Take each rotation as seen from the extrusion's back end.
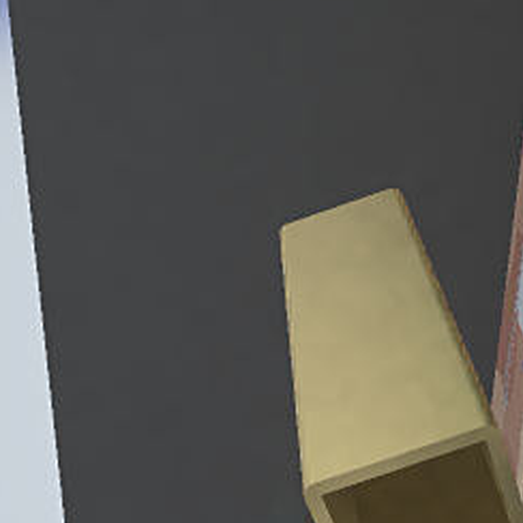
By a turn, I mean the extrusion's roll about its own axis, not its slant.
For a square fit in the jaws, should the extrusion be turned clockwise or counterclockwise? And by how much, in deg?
clockwise, 20 deg
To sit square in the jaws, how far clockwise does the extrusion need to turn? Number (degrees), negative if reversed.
+20
